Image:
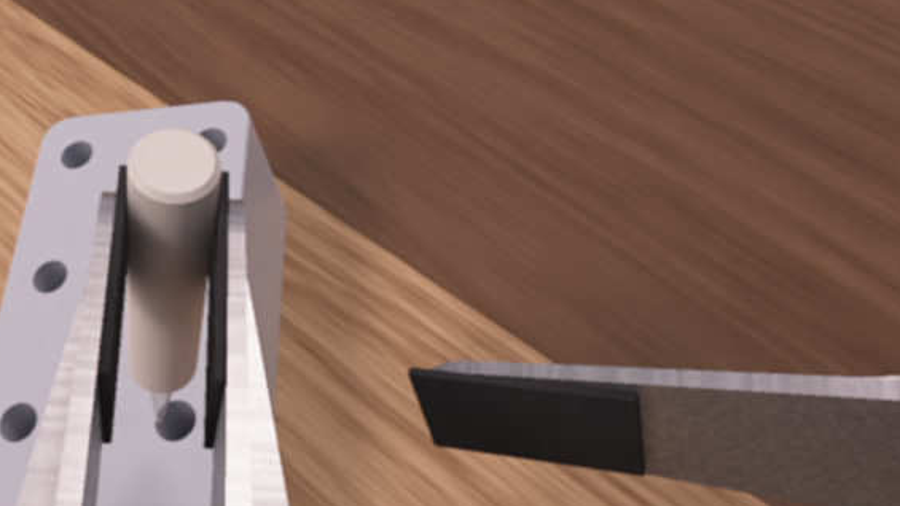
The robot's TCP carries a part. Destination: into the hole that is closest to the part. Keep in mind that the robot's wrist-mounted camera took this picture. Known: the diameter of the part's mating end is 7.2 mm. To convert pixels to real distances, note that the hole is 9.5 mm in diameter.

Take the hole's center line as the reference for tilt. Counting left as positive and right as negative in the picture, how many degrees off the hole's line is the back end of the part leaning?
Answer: -20°
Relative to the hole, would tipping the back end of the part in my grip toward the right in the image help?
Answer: No
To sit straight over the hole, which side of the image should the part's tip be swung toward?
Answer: Right
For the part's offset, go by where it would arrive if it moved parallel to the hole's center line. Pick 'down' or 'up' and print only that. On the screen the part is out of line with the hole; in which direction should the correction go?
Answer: up
